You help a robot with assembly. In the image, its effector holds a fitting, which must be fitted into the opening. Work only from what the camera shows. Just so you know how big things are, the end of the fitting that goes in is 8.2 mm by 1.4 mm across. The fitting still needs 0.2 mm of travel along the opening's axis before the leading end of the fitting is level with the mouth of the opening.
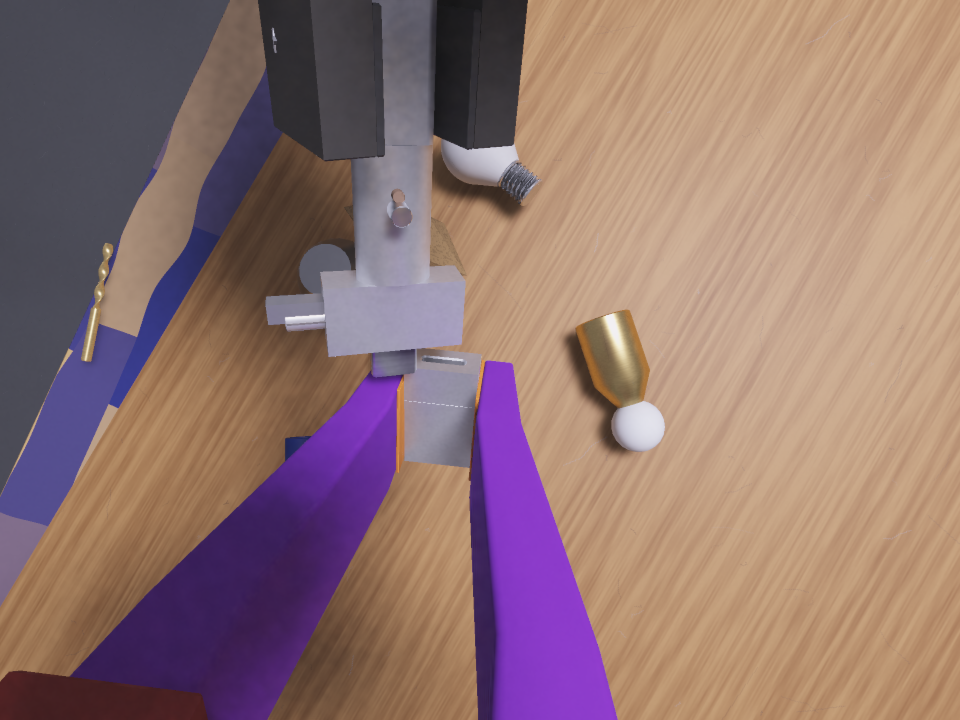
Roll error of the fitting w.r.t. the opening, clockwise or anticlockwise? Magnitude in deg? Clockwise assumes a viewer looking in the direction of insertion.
Anticlockwise, 22.4°
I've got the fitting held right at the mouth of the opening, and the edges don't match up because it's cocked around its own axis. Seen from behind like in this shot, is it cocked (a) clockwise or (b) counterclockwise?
b
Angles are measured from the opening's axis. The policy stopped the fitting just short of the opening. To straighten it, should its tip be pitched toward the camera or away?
Its tip should be pitched away from the camera.
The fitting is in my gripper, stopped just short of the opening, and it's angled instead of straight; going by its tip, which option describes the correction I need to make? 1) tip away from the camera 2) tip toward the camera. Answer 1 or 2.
1
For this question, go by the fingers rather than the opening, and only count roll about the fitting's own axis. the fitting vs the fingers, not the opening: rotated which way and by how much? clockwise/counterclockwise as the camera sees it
clockwise, 16.0°
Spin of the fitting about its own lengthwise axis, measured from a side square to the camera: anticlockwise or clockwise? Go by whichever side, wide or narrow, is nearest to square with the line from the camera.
Anticlockwise
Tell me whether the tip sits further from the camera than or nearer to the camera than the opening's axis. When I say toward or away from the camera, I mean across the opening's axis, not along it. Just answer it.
Nearer
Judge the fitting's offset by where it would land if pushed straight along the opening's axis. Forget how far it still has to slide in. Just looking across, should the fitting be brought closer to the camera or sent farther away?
farther away
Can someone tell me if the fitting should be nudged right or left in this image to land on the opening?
It should be nudged right.
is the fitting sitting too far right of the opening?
no
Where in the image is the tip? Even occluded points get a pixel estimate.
(394, 373)
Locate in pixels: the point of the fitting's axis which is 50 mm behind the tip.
(391, 63)
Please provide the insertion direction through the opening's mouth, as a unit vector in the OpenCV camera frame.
[-0.07, 0.83, 0.55]
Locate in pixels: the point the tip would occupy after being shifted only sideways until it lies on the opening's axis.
(443, 359)
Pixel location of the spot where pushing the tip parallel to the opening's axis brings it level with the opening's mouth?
(394, 374)
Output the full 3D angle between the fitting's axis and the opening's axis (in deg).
2.2°
